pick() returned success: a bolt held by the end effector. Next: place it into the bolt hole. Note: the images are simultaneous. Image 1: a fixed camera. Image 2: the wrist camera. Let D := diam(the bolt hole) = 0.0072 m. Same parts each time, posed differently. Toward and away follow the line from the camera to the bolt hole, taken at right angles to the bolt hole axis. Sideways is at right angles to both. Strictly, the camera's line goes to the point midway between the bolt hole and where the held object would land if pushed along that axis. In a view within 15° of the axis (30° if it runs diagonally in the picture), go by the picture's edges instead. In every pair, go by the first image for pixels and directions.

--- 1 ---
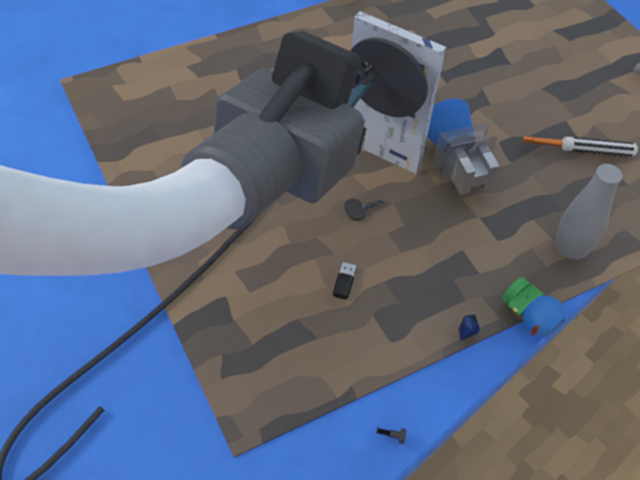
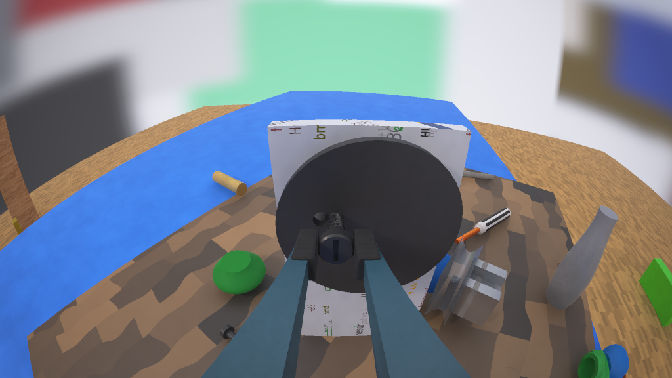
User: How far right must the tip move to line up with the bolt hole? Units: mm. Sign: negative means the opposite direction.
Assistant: -4

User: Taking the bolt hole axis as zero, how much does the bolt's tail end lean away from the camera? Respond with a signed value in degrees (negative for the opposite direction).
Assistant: -9

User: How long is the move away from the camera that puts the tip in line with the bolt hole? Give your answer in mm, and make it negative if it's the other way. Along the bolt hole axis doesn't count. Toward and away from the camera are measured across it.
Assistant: 3

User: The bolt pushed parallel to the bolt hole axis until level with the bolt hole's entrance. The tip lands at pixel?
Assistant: (370, 66)

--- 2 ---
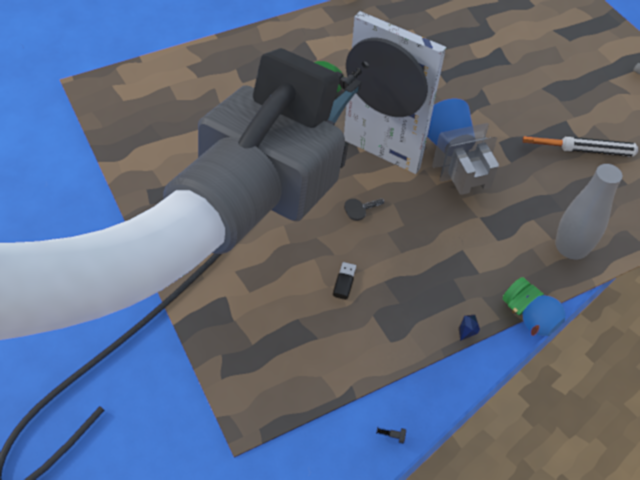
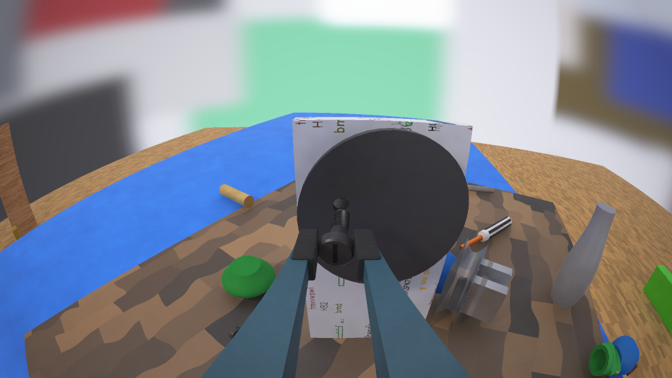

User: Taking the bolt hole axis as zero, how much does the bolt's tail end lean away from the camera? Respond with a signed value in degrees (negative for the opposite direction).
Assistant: 7

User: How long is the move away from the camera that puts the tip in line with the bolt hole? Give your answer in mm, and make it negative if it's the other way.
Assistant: 1

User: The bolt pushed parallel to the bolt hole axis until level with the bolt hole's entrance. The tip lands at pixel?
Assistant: (365, 63)

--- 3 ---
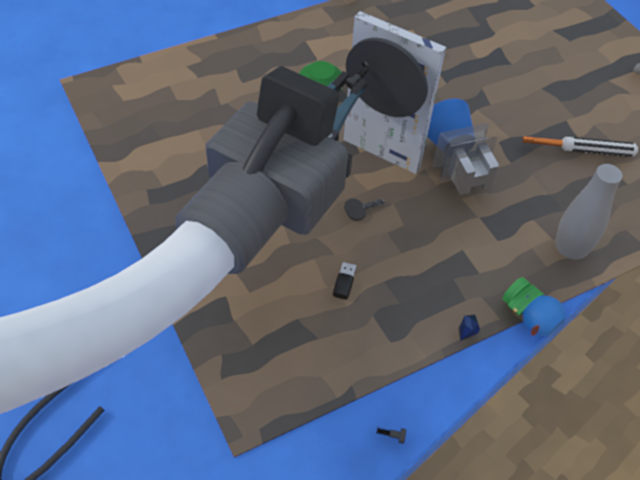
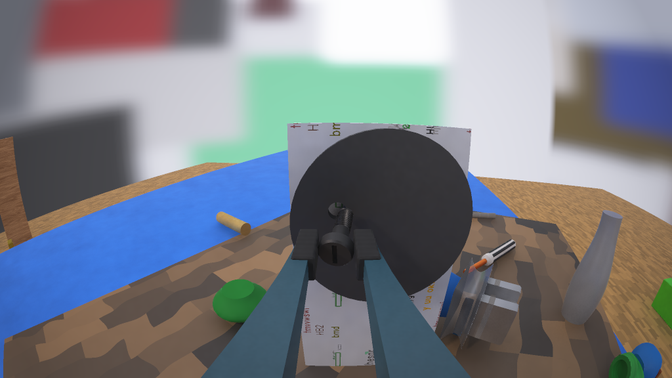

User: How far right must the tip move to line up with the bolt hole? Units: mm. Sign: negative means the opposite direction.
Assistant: -3

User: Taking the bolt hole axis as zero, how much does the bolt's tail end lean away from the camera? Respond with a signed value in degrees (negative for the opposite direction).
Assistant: 19

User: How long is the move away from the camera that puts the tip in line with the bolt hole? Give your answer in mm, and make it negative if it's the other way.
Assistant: 2

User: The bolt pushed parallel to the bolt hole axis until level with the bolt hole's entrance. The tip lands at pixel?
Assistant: (368, 66)

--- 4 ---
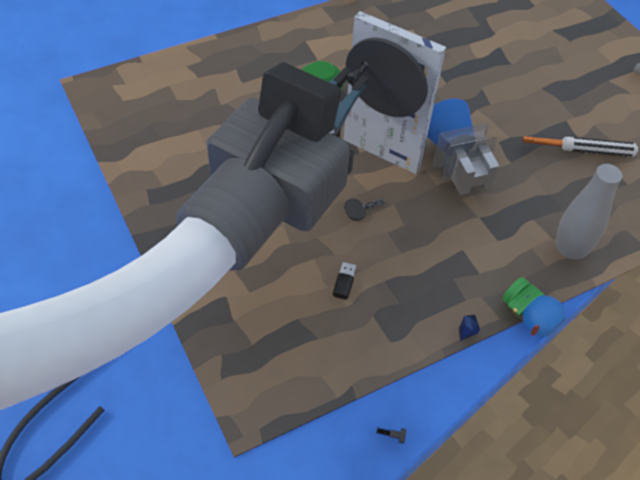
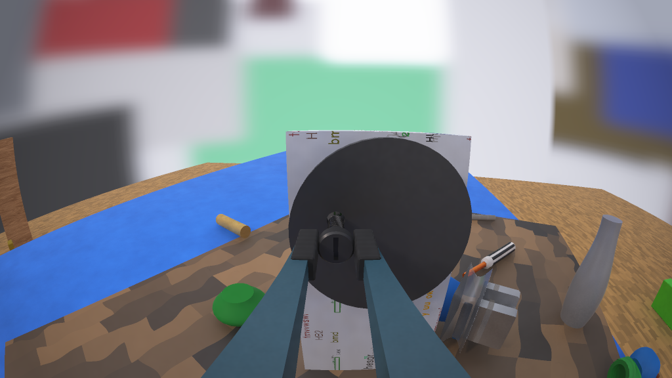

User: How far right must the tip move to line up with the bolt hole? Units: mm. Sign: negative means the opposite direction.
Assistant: 0

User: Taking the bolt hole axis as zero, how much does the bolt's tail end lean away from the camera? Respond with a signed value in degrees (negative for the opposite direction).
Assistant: 0

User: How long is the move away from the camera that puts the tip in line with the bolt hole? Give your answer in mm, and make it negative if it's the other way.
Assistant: 0

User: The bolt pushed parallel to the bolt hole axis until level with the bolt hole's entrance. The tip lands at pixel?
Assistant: (365, 65)

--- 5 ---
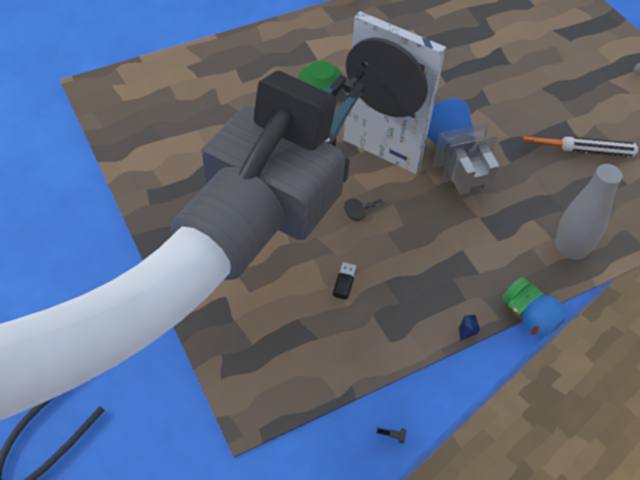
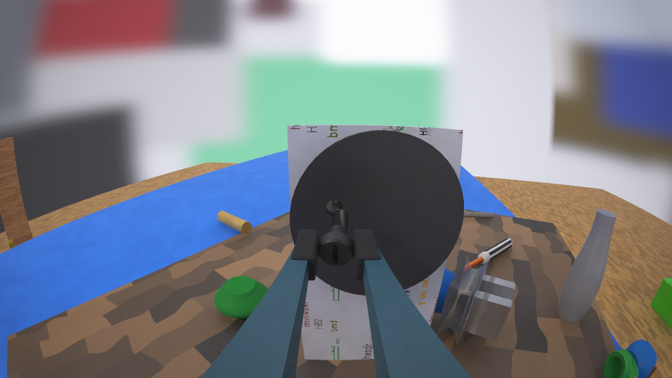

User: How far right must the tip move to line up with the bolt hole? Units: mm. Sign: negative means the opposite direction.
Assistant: -2

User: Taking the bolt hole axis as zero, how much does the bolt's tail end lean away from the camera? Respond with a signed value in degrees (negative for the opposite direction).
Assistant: 14

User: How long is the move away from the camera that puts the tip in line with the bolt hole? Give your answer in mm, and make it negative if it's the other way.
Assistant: 2

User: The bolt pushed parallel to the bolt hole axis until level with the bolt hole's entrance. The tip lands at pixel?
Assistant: (367, 65)

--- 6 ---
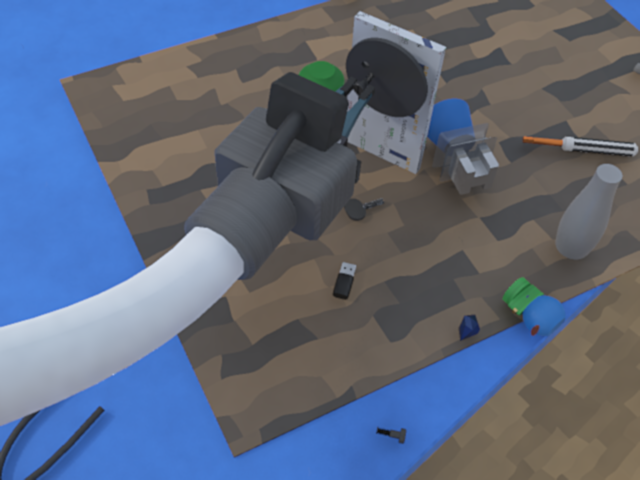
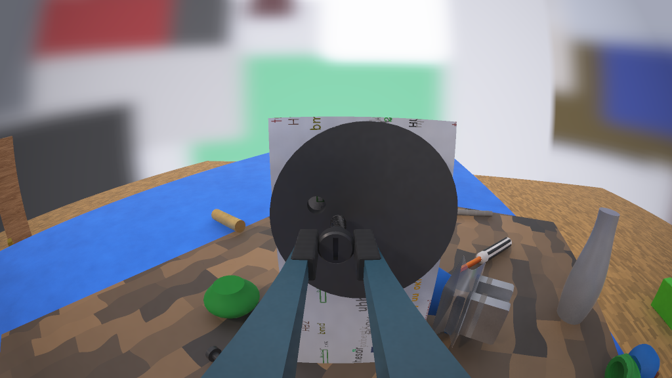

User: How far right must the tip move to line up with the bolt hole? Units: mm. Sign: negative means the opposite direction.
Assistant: -10

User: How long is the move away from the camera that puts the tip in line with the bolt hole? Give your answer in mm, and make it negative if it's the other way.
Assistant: -2

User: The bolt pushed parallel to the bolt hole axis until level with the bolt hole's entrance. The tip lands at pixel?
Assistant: (373, 74)
